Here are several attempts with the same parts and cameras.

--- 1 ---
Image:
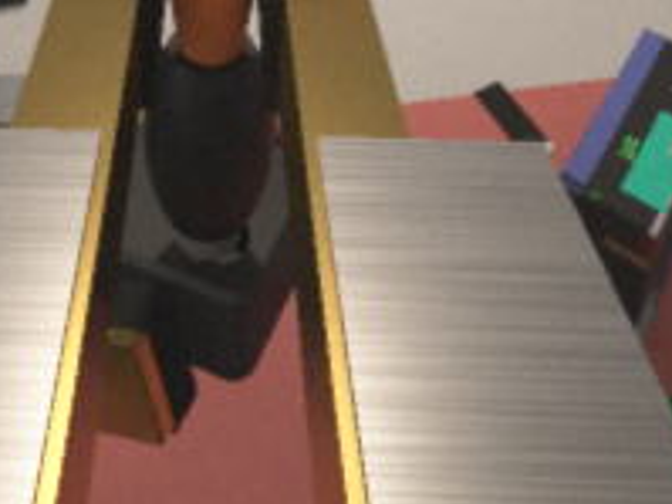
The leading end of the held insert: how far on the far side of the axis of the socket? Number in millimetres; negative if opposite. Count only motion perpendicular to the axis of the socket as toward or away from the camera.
-1

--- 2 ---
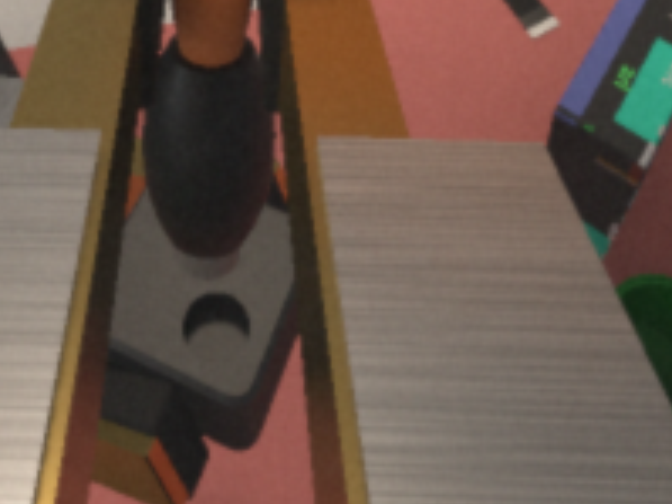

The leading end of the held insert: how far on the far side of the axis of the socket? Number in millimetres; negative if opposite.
-4

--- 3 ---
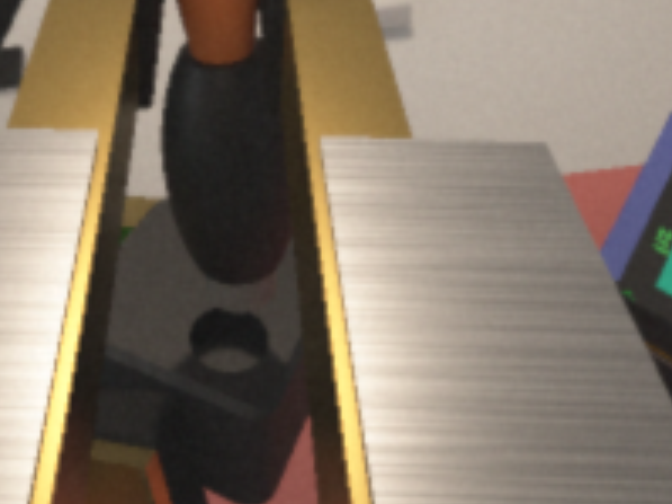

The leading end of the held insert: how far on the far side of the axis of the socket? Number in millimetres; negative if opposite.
0

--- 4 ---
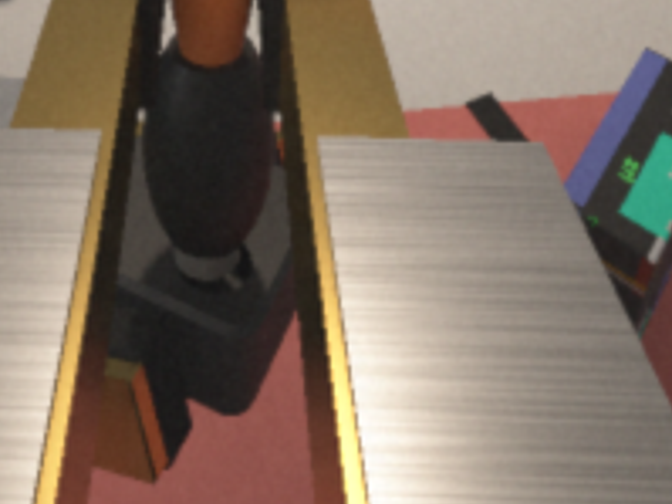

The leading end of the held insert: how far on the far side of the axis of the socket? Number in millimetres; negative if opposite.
1

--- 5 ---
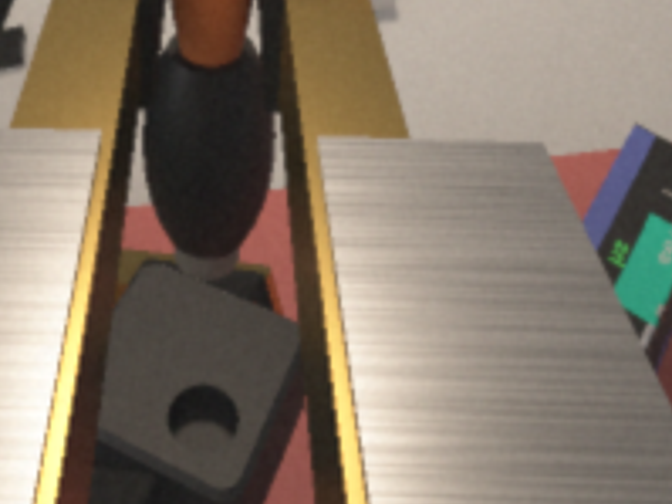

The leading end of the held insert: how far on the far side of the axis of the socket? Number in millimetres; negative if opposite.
0

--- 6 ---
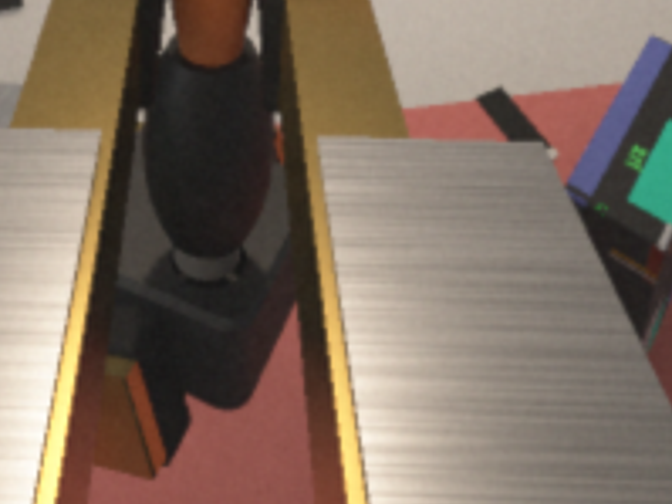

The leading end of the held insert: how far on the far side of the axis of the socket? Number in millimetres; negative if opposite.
0

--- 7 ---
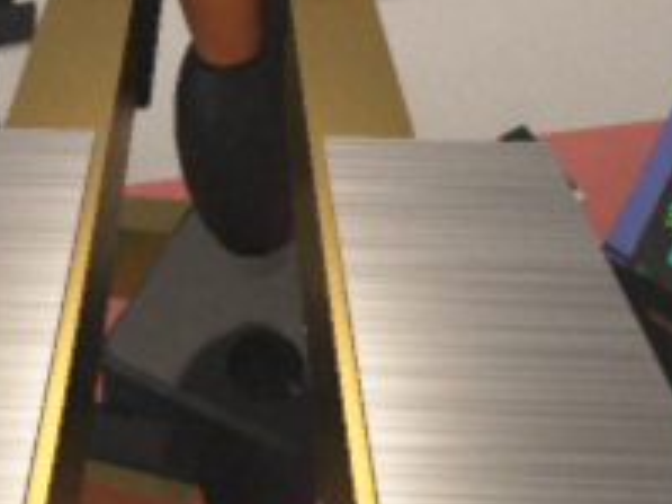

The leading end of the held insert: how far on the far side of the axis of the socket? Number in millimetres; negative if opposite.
9

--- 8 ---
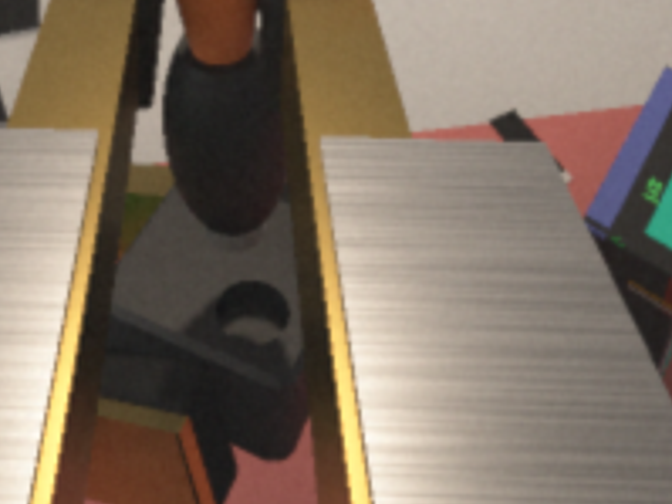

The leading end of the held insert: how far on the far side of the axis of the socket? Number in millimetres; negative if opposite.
4
